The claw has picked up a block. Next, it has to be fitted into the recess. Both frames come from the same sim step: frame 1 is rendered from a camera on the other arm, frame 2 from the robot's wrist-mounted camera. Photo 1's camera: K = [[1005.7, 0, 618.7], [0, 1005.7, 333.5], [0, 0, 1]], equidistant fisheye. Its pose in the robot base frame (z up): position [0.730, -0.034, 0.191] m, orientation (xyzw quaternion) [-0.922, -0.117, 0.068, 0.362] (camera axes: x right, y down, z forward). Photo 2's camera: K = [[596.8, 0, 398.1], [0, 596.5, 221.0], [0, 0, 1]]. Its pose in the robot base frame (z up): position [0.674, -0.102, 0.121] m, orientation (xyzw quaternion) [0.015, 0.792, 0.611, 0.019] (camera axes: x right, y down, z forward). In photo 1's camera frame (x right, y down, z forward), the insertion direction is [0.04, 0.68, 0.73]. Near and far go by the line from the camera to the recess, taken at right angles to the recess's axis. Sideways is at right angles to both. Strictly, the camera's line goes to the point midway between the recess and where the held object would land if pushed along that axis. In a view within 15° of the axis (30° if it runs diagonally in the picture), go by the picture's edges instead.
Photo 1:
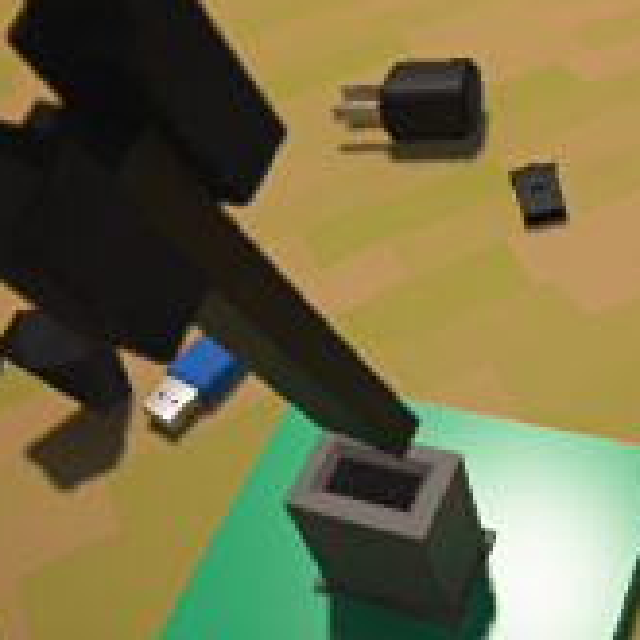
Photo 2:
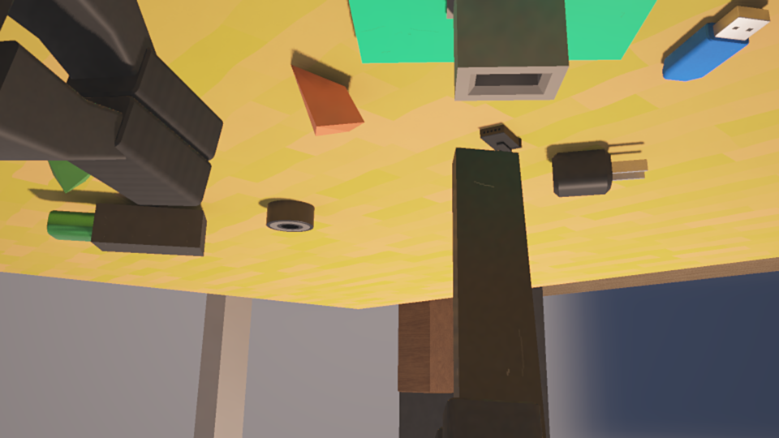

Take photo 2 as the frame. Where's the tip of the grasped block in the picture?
[484, 157]
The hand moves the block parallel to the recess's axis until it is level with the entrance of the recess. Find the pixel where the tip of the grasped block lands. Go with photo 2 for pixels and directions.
[482, 78]
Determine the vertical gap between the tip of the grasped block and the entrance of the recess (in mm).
23.5 mm
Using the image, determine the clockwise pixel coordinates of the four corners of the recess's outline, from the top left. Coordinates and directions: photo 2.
[477, 77], [543, 76], [538, 91], [474, 92]
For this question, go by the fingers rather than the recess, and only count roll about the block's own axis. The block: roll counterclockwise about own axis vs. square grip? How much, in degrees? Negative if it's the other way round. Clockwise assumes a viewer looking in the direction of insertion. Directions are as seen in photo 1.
-2
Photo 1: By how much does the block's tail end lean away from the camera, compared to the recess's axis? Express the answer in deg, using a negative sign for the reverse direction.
-17
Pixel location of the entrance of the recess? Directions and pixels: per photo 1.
[371, 478]
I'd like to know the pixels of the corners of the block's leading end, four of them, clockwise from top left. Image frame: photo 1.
[338, 393], [419, 422], [404, 457], [323, 426]
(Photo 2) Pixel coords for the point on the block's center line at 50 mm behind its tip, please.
[493, 328]
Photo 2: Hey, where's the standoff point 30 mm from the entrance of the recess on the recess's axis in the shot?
[512, 185]
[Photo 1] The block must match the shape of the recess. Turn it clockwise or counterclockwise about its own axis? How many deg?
Counterclockwise, 6 degrees
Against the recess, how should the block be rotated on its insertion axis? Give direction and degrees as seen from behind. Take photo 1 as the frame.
Anticlockwise 6°
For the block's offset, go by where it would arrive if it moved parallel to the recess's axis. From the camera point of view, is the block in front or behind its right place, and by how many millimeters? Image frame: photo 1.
In front, 8.0 mm
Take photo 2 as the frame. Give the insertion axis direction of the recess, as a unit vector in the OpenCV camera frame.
[0.01, -0.97, 0.25]
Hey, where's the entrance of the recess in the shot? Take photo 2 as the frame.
[508, 84]
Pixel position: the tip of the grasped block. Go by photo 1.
[370, 424]
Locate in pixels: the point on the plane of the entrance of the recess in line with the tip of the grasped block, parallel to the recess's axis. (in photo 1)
[399, 503]
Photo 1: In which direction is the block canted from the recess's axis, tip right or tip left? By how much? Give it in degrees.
Right, 13 degrees
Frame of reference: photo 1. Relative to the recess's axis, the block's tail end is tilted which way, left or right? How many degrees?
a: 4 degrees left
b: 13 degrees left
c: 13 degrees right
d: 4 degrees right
b
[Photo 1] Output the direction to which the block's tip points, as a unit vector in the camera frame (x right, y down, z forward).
[0.12, 0.38, 0.92]
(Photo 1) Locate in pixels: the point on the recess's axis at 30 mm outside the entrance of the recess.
[330, 373]
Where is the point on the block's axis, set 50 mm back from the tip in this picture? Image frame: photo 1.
[235, 301]
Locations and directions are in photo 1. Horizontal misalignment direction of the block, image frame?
right
